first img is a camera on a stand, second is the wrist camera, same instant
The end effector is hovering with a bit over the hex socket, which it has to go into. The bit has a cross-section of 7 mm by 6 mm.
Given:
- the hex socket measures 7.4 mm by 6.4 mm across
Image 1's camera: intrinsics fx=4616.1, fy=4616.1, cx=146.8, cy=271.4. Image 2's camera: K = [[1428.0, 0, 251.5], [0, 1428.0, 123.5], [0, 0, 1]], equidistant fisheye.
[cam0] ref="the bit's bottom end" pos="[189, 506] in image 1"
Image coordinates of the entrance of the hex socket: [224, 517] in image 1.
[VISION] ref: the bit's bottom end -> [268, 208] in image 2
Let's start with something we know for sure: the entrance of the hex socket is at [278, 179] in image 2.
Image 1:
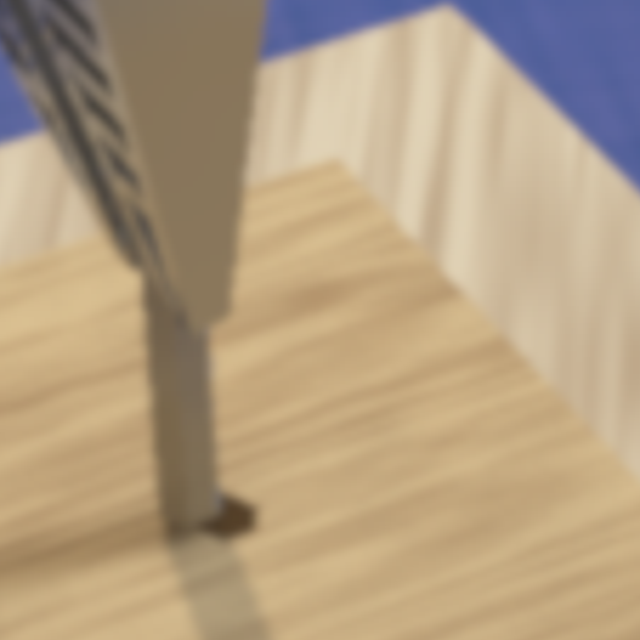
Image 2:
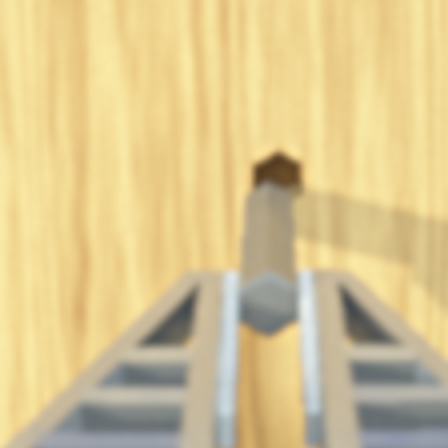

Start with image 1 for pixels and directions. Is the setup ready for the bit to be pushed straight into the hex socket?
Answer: Not yet. Swing the bit's rear end 5° right, pivoting on its tip. Move the bit 4 mm right and 1 mm away from the camera. Then guide it straight in.

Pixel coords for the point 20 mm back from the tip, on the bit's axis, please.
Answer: [178, 352]

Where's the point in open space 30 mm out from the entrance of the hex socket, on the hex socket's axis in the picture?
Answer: [238, 283]

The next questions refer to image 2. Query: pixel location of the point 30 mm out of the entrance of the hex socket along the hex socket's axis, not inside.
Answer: [292, 226]

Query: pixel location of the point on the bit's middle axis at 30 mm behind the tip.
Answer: [268, 285]

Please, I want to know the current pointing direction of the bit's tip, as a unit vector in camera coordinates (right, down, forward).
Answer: [0.01, -0.20, 0.98]

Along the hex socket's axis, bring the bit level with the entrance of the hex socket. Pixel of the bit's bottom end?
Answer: [268, 206]

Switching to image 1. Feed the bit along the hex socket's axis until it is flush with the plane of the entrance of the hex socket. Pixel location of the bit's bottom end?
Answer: [188, 519]

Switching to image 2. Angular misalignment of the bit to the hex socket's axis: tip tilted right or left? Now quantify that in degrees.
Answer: right, 2°

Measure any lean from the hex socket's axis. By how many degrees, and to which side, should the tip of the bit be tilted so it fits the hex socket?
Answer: 2° to the left
